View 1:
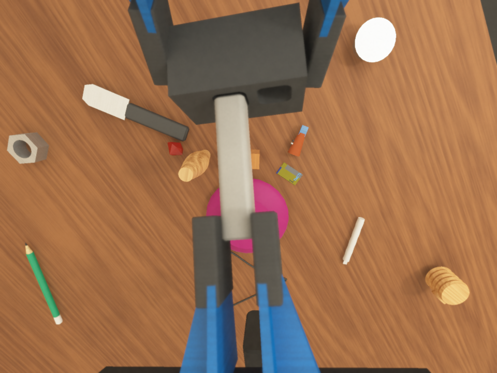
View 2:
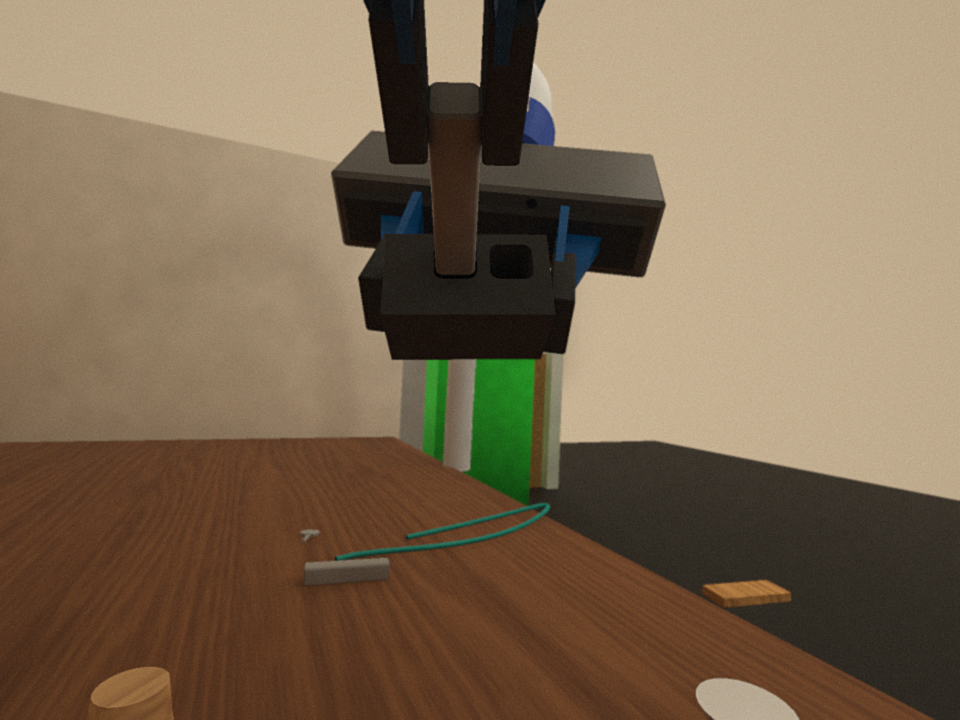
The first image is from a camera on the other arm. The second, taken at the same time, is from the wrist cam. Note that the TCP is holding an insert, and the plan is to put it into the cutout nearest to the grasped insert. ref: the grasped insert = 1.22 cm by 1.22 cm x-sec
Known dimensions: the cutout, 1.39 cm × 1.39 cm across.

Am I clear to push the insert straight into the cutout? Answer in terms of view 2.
Yes. It's lined up and straight, so guide it straight in.

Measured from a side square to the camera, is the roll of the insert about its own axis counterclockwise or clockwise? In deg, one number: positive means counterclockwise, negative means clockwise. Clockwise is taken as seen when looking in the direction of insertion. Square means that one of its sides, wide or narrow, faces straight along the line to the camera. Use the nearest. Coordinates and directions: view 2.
0.0

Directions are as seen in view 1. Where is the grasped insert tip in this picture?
x=231, y=101

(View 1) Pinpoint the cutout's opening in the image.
x=231, y=101

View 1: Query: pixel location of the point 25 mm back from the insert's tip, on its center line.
x=235, y=160

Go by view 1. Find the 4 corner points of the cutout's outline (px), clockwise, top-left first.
x=210, y=95, x=245, y=90, x=250, y=106, x=219, y=110

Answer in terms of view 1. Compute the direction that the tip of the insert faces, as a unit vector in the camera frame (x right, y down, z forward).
[-0.07, -0.99, 0.13]

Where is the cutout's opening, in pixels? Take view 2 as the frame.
x=455, y=261

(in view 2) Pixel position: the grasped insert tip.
x=455, y=260

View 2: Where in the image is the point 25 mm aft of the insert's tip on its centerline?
x=455, y=202

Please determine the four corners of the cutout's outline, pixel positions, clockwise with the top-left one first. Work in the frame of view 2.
x=433, y=243, x=476, y=244, x=477, y=278, x=433, y=278

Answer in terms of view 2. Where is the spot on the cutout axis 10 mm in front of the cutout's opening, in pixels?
x=455, y=239

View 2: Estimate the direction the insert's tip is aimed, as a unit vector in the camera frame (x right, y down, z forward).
[-0.04, 0.46, 0.89]

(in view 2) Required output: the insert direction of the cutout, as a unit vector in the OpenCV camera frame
[-0.04, 0.46, 0.89]

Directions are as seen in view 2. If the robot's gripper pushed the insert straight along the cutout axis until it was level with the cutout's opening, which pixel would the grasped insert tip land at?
x=455, y=261

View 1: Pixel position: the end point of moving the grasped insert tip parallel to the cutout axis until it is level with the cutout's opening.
x=231, y=101
